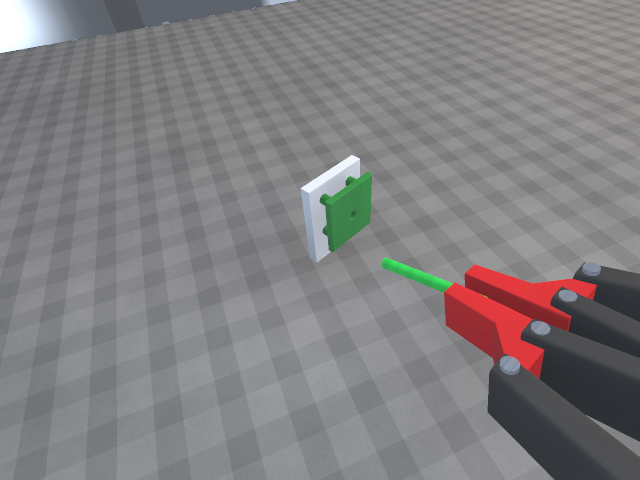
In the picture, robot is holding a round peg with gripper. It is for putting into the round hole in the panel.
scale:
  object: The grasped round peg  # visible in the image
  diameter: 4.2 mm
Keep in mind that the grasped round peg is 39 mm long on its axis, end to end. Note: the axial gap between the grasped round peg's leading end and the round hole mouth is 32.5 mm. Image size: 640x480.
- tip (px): (384, 262)
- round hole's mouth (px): (353, 215)
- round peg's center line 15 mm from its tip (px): (419, 276)
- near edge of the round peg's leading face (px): (382, 261)
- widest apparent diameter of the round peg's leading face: 11 px
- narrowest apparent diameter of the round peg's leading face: 4 px
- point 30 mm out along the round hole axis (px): (405, 246)
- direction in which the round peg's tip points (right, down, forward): [-0.78, -0.31, 0.55]
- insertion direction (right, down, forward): [-0.71, -0.47, 0.53]
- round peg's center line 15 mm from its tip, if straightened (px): (416, 283)
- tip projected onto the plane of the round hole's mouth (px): (324, 224)
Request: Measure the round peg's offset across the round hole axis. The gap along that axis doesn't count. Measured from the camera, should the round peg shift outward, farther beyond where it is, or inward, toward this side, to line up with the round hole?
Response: Outward
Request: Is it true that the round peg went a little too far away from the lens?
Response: No
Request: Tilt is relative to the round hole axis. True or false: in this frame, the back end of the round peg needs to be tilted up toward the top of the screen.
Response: False
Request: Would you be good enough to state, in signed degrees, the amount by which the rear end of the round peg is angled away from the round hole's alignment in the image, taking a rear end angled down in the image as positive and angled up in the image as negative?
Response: -10°
